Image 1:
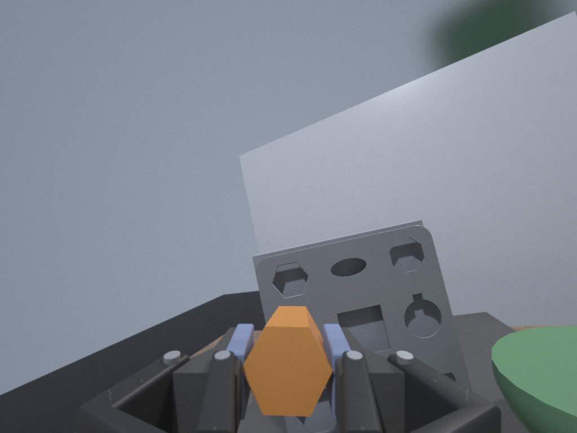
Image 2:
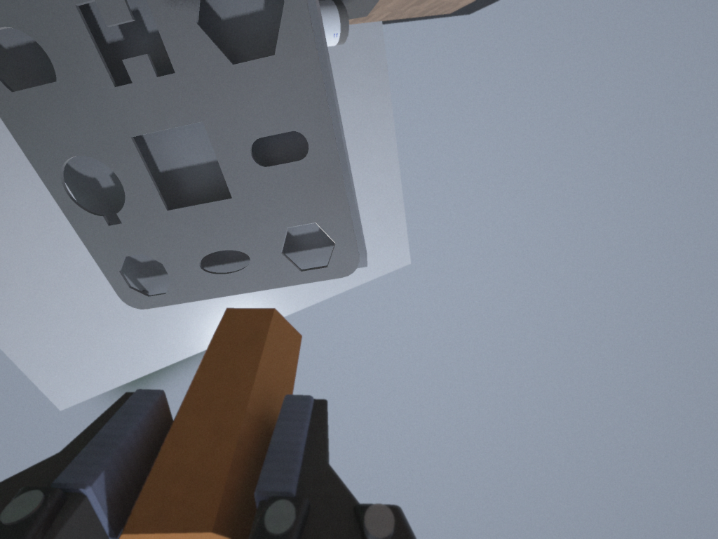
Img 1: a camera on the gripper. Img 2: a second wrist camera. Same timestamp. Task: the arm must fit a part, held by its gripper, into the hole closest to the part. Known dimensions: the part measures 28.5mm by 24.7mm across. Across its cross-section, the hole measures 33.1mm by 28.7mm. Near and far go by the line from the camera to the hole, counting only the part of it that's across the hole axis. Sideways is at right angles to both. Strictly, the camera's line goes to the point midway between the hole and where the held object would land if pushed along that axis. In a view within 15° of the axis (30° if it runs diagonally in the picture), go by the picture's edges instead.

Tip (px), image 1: [292, 331]
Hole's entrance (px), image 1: [290, 280]
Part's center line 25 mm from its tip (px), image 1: [290, 345]
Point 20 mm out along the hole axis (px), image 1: [290, 284]
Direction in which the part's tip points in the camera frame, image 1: [0.05, 0.23, 0.97]
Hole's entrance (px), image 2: [308, 248]
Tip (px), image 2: [257, 335]
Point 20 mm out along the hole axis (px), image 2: [302, 262]
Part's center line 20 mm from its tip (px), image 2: [239, 393]
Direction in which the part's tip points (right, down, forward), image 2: [-0.02, -0.60, 0.80]
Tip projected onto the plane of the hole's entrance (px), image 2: [304, 232]
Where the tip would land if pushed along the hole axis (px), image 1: [292, 291]
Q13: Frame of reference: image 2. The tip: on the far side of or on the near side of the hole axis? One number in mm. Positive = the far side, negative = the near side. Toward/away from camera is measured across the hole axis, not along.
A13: -8.2
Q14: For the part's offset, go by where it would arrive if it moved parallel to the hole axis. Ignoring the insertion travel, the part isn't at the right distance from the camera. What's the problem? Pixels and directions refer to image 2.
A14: It's too close to the camera.
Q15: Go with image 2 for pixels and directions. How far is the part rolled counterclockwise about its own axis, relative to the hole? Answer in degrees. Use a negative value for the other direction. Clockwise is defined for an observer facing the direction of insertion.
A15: -12
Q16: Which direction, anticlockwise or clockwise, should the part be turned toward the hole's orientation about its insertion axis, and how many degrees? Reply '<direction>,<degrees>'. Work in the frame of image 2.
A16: anticlockwise,12
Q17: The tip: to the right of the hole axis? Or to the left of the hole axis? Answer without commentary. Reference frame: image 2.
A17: Left
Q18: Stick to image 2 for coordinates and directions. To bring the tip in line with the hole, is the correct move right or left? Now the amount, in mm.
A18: Right, 5.3 mm
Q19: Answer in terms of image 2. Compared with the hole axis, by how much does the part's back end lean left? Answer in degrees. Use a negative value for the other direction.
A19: -5
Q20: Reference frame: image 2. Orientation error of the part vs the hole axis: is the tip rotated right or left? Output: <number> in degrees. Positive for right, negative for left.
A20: -5
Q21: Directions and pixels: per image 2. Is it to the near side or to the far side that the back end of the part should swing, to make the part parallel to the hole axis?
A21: Near side
